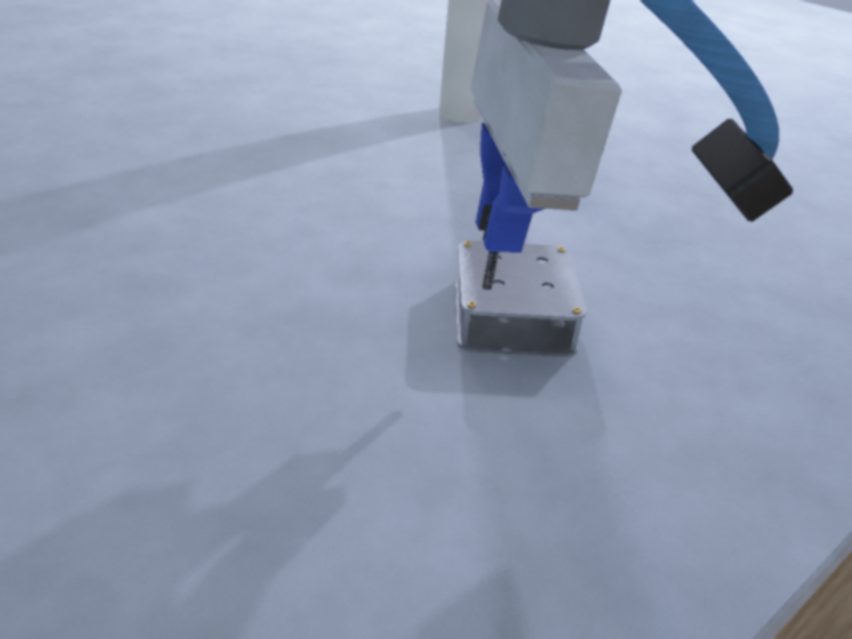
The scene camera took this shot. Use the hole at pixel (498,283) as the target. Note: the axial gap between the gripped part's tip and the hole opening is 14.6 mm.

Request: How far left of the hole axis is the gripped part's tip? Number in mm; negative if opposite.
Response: 6.2
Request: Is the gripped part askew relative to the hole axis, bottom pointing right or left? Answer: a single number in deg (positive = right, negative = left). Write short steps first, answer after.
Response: Bottom at (486, 287)
20 mm back along its center line: (493, 255)
If it were straight, that would be at (490, 255)
The difference has a component of 2.4 px right
At about 1.93 px/mm, that's 2.4 / 1.93 = 1.2 mm
Its upper end leans asin(1.2 / 20) = 3° that way, so its bottom points left
Answer: -3
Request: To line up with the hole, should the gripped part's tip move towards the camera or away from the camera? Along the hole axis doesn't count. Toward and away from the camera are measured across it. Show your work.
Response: Bottom at (486, 287), hole at (498, 283)
Gap along the axis ≈ 14.6 mm
Pushed straight in, it lands at (483, 310)
Its miss has a component of 28.7 px towards the camera
Scale that way ≈ 0.98 px/mm
Offset = 28.7 / 0.98 = 29.3 mm
Answer: Away
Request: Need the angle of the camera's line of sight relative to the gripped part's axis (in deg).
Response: 58°
